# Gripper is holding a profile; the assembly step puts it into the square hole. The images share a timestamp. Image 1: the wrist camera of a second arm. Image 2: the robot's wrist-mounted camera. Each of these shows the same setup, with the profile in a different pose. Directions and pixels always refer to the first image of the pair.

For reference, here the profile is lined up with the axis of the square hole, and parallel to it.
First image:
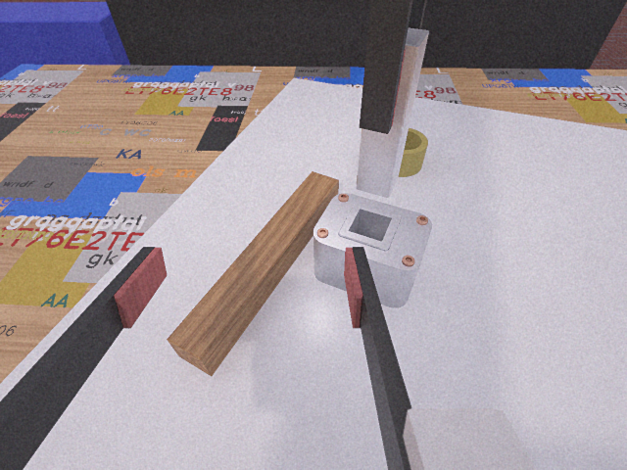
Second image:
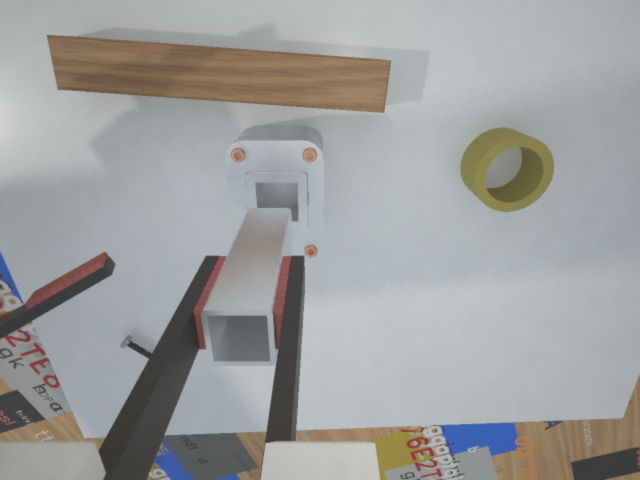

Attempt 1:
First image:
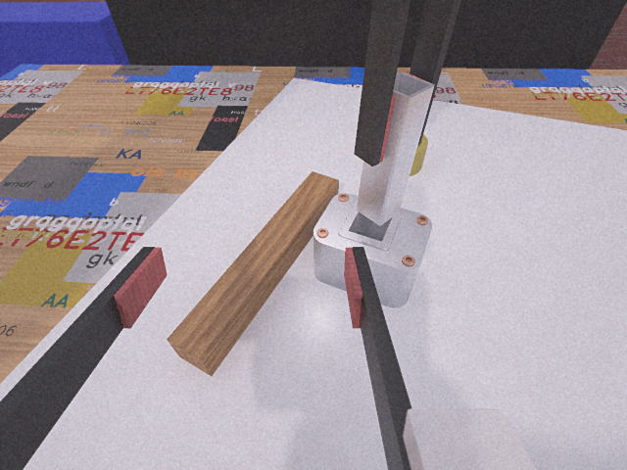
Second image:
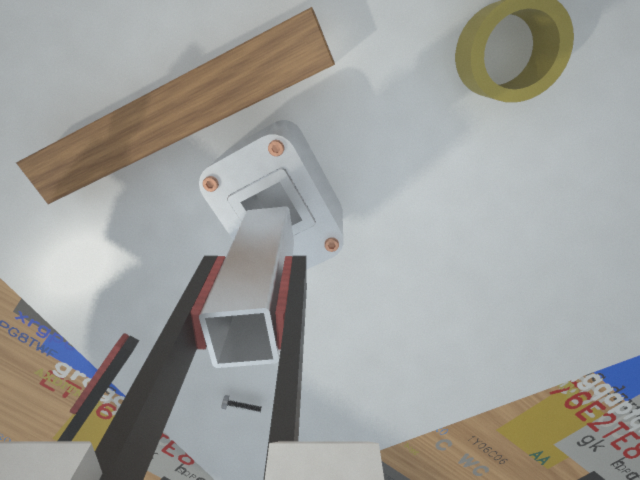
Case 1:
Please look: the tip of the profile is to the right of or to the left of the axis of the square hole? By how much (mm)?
2 mm right
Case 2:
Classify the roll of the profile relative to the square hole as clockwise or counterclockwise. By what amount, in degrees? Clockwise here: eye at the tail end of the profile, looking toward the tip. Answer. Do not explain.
22° clockwise
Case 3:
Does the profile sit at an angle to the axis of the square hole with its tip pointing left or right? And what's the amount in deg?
2° left
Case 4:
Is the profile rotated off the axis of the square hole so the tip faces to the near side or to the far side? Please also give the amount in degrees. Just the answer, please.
1° to the near side

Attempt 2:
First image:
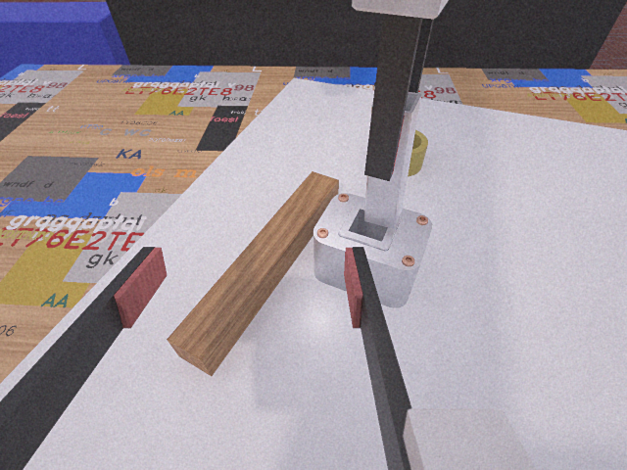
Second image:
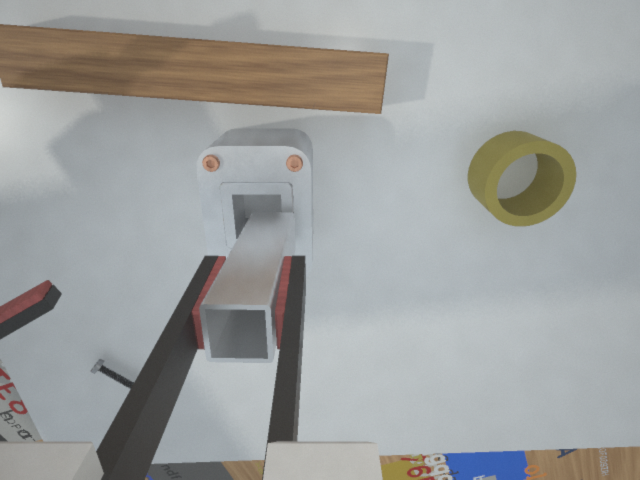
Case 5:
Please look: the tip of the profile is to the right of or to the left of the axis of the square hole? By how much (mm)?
5 mm right
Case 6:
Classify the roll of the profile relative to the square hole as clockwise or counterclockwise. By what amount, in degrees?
0°
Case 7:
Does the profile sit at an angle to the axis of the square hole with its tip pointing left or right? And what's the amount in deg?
3° right
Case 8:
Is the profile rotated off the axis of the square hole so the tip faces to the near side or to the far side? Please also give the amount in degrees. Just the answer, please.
1° to the far side

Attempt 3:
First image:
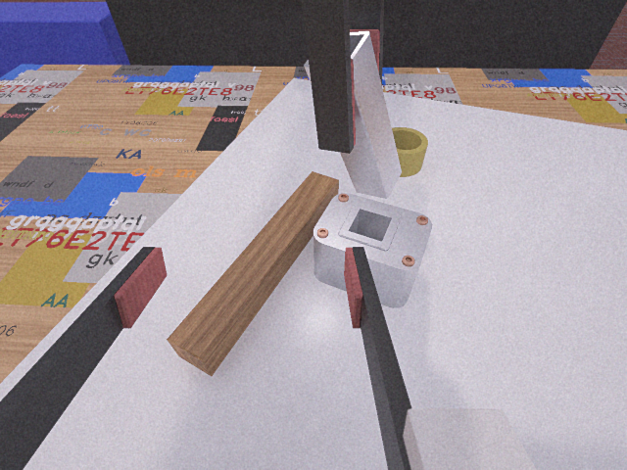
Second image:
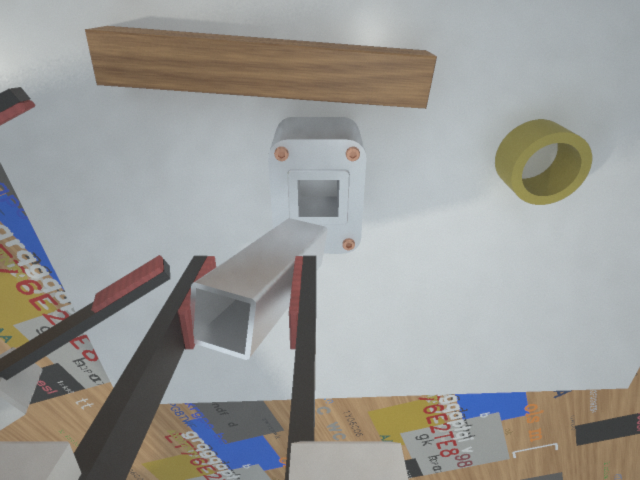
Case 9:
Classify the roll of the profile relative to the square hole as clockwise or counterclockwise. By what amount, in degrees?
7° clockwise
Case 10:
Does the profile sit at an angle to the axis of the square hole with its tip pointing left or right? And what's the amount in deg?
17° right
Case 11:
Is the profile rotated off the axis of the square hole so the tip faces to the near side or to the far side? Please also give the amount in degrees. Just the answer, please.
13° to the far side

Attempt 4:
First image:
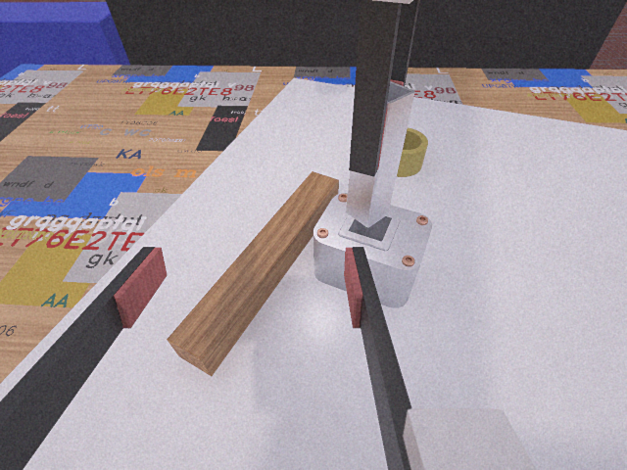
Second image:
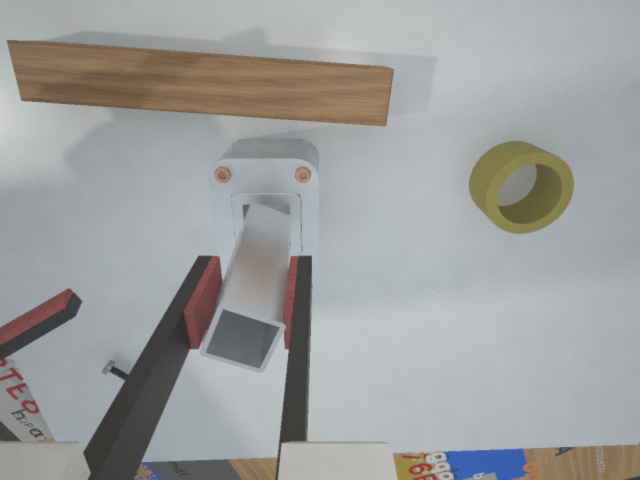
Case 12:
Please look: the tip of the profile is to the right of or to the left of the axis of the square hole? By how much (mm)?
3 mm left
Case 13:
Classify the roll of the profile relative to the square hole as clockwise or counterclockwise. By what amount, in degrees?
24° clockwise
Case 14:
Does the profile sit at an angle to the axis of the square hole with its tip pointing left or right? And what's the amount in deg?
1° left
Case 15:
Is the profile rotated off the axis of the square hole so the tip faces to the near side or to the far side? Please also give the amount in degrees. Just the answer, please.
2° to the near side
